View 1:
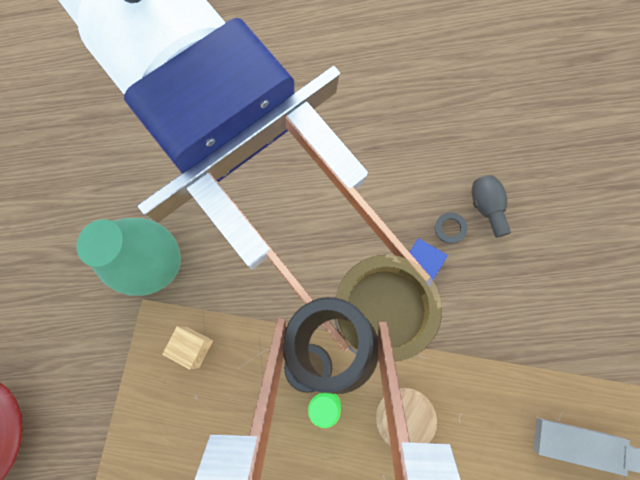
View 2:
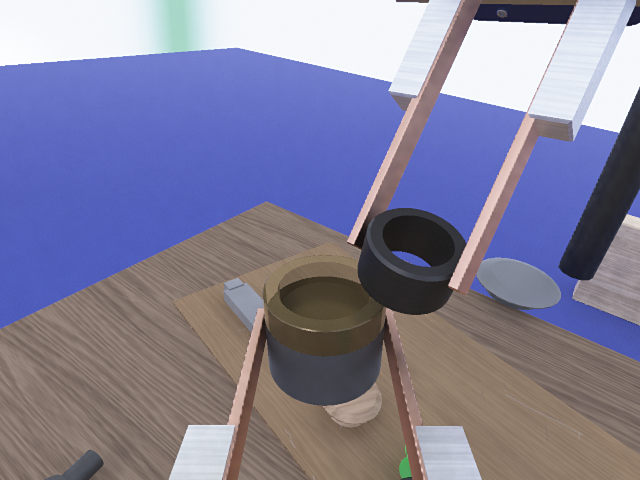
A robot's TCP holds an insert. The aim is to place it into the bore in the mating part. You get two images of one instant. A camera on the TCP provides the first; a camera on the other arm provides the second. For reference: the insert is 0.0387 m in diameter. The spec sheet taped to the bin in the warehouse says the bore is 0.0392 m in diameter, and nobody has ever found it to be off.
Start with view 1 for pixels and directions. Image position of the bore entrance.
(388, 306)
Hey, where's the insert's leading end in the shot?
(337, 349)
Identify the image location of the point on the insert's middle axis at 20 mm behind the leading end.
(325, 342)
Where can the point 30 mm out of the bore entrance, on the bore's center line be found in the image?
(398, 296)
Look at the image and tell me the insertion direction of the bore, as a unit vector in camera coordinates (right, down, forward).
[0.02, 0.28, 0.96]
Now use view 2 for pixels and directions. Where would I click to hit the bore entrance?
(324, 288)
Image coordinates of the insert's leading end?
(404, 275)
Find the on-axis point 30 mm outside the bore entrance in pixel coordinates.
(324, 224)
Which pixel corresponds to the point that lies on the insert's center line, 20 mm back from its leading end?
(418, 240)
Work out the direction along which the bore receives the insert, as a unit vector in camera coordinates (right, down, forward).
[0.01, 0.86, 0.51]
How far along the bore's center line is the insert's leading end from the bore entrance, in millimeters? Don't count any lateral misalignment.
7 mm
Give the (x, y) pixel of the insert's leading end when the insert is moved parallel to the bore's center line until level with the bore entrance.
(402, 288)
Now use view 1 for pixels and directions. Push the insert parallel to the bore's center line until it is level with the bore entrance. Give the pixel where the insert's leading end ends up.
(336, 349)
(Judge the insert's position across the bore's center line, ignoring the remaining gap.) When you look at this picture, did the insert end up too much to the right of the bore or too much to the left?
left
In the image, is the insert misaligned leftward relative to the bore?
Yes
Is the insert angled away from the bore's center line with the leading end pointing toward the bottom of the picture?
Yes
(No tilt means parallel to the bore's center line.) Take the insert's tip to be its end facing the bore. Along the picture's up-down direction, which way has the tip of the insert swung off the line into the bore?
Downward
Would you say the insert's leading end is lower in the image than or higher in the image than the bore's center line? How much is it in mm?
Lower, 20 mm
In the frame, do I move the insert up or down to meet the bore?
up
